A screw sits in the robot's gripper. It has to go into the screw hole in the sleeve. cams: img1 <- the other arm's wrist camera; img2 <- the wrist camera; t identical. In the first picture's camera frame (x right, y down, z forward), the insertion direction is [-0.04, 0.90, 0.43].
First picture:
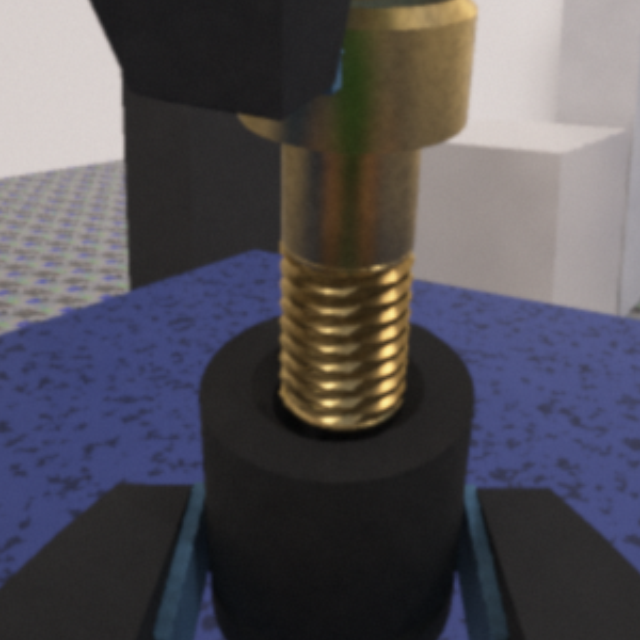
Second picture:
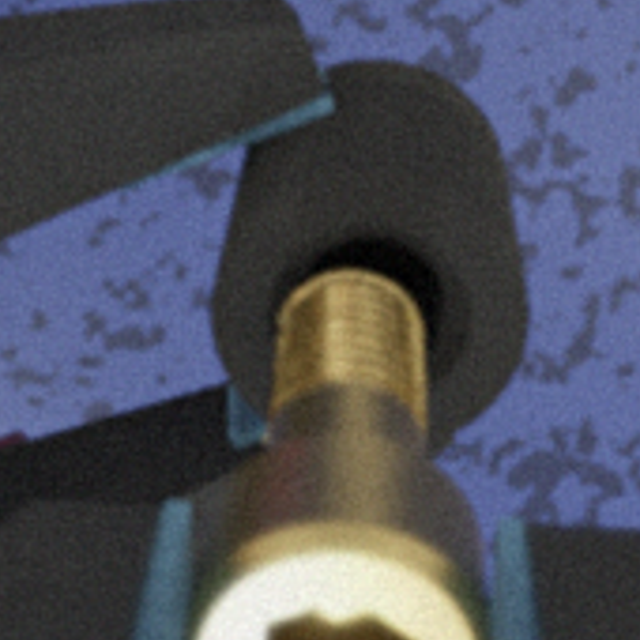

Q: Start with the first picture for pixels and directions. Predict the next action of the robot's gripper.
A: Move the screw 1.6 mm away from the camera. Then slide it straight in.
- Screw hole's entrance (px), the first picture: (337, 382)
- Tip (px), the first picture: (342, 392)
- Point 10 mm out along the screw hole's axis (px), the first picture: (340, 276)
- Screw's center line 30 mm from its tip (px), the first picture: (356, 18)
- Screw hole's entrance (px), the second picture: (369, 318)
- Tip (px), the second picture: (350, 331)
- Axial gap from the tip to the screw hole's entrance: 0.2 mm
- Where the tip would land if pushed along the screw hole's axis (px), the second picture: (350, 329)
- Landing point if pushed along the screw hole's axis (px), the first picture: (342, 394)
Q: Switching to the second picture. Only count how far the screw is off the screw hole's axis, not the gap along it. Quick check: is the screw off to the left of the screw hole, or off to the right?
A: It's off to the left.
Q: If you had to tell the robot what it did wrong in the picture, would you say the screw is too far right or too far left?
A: I'd say it's too far left.
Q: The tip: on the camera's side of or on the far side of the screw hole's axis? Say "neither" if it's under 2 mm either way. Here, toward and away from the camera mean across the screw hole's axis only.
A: neither
